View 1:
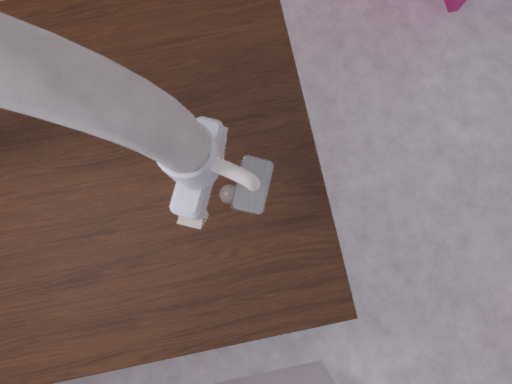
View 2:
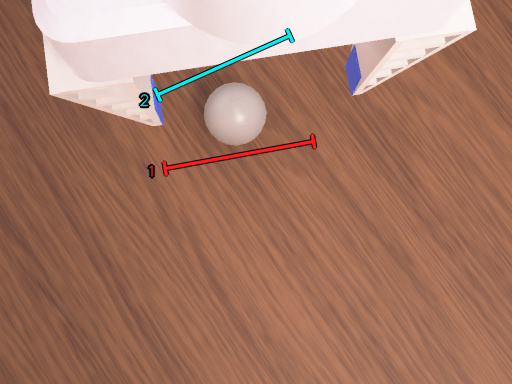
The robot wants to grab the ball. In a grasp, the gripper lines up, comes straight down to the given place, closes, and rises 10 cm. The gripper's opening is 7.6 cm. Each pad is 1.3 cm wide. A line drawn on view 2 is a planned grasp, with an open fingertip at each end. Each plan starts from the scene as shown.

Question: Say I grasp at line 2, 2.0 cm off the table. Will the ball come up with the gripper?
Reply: No.

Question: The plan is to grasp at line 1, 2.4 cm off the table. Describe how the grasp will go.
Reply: The fingers miss it, and close on air.

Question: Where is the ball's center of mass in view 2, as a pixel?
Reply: [235, 114]
